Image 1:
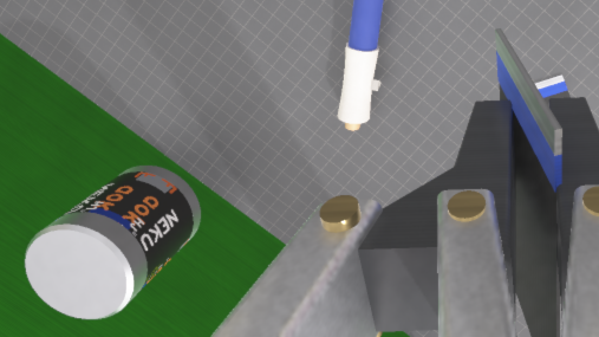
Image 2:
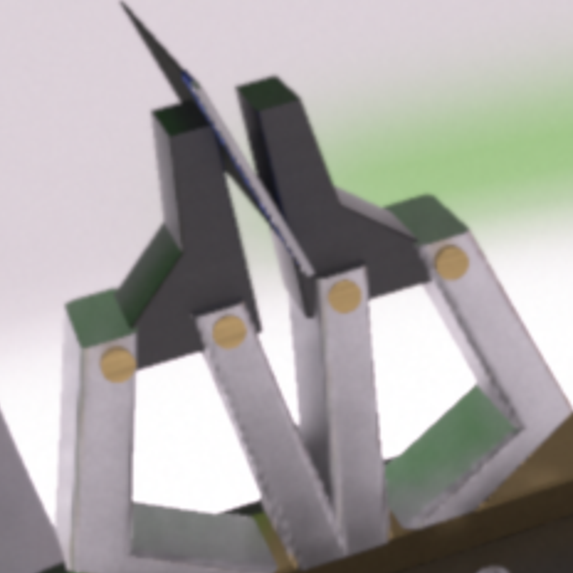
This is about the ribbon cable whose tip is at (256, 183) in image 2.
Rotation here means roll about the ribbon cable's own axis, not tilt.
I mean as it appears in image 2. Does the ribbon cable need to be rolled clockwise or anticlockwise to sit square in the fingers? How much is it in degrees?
17° clockwise

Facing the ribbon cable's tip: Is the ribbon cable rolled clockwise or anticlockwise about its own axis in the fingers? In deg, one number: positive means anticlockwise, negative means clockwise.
17
